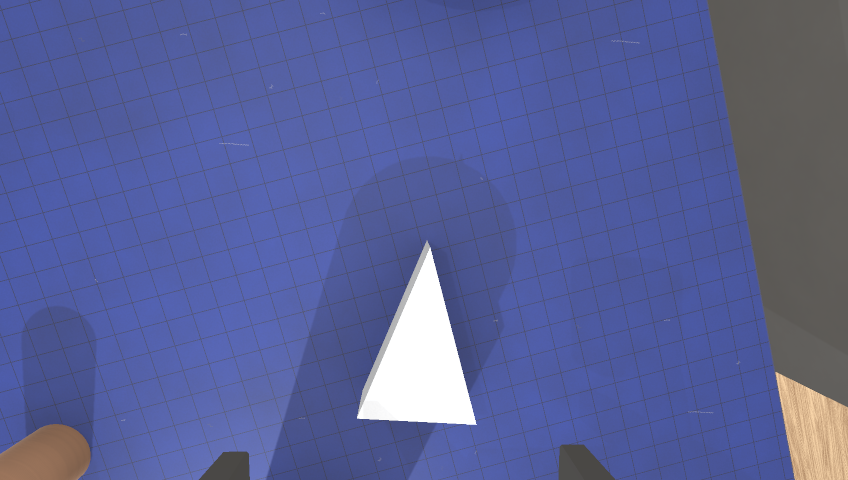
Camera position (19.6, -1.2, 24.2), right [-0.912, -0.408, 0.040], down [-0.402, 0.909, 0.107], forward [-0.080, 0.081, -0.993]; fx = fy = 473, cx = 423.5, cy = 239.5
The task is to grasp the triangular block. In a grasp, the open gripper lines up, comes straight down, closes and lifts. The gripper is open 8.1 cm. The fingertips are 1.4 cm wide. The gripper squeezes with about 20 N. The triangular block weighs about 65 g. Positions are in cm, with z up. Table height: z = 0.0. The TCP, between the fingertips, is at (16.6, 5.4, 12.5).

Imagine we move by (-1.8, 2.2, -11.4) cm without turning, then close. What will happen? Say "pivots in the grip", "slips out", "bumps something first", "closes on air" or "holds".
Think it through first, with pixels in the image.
Open fingertips: (341, 389) and (500, 386)
Their height above the table: 1.1 cm
Way in: clear.
The fingers overlap it by 2.0 cm from their tips.
Width at the pads: 5.5 cm
Once gripped, the pads press on it about 10° from head-on.
Weight: about 65 g
Center of mass: (420, 353), 2.2 cm horizontally from the middle of where it's gripped
The pads can hold that.
Answer: holds

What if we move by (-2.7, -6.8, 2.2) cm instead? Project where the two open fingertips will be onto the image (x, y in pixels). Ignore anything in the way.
(462, 295) and (842, 292)

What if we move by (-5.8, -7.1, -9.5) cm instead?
(496, 260) and (669, 259)
